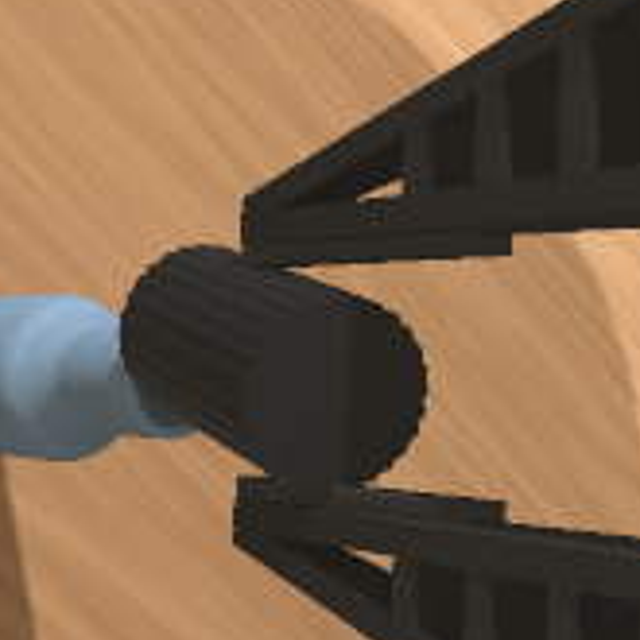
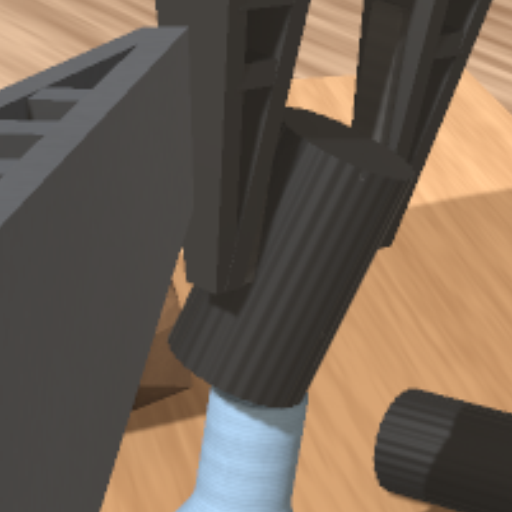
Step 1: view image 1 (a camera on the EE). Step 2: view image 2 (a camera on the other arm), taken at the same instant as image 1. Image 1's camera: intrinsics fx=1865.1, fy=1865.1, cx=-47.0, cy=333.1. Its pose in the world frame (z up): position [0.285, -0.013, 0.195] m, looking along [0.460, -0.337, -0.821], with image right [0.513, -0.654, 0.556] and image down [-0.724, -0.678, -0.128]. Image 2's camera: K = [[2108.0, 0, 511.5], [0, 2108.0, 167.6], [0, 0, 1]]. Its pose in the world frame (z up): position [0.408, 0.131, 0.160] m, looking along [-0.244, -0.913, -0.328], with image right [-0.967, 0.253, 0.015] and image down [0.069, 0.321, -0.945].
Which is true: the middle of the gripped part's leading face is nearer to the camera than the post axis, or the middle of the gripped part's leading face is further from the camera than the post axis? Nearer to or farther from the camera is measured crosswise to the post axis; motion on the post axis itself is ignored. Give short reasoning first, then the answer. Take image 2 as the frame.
Image 2: leading end at (235, 368), post at (260, 389)
Image 1: leading end at (199, 329), post at (175, 382)
Let g be the gap along the axis, d the offset away from image 2's camera, and s the offset to the right in image 2
s ≈ -3.2 mm
In image 2 it looks 1.9 mm out along the axis: 0.92 g + 0.4 d = 1.9
In image 1 it looks -5.3 mm across the axis (down is positive): 0.78 d + 0.62 s = -5.3
Solving: g = 3.9 mm, d = -4.3 mm
Answer: Nearer
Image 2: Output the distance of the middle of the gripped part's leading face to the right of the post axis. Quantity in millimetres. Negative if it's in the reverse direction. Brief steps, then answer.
Leading end at (235, 368), post at (260, 389)
Gap along the axis ≈ 3.9 mm
Pushed straight on, it lands at (230, 399)
Its miss has a component of 27.6 px to the left
Scale that way ≈ 8.69 px/mm
Offset = 27.6 / 8.69 = 3.2 mm
Answer: -3.2
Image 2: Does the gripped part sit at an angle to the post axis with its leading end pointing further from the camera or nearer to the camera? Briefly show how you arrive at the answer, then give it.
If it were straight, the gripped part would be seen about 67° from end-on
It's seen about 70° from end-on
Its rear end leans 70 - 67 = 3° further from the camera, so its leading end points nearer to the camera
Answer: Nearer
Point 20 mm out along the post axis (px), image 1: (301, 387)
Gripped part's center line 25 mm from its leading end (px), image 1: (312, 384)
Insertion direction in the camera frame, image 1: [-0.46, 0.00, 0.89]
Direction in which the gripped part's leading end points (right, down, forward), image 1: [-0.26, -0.19, 0.95]
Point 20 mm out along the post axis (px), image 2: (286, 229)
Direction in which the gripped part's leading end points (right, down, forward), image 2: [-0.45, 0.87, 0.21]
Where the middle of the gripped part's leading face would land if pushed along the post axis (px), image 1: (176, 329)
